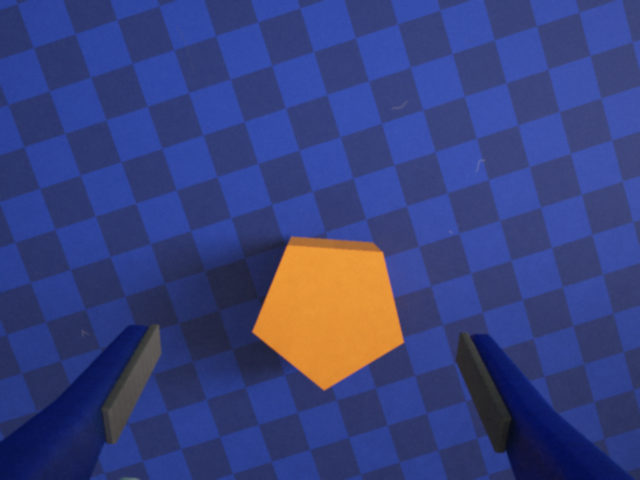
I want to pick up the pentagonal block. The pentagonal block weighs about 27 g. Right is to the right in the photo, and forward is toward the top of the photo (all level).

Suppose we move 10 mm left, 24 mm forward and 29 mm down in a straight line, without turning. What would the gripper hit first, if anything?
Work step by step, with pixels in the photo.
Path of the gripper's tip: [309, 342] to [270, 218]
Height above the table: 63 mm to 34 mm
Nothing is in the way.
Answer: Nothing
